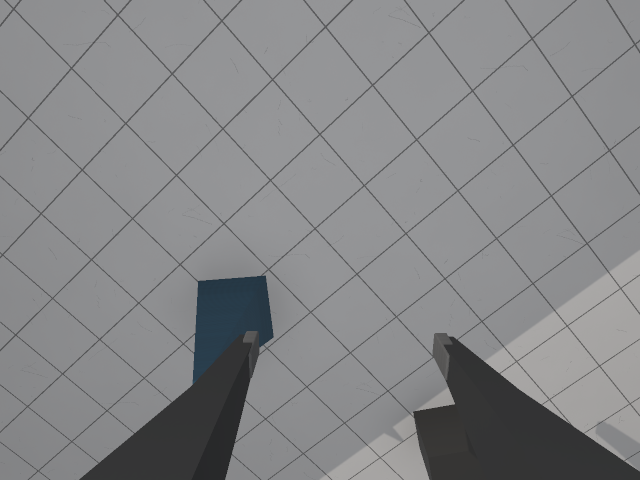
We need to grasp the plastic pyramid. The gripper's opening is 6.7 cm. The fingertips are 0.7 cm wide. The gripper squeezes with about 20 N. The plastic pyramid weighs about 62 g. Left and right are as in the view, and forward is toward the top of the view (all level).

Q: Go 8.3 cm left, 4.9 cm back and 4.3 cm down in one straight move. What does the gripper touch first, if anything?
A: Nothing
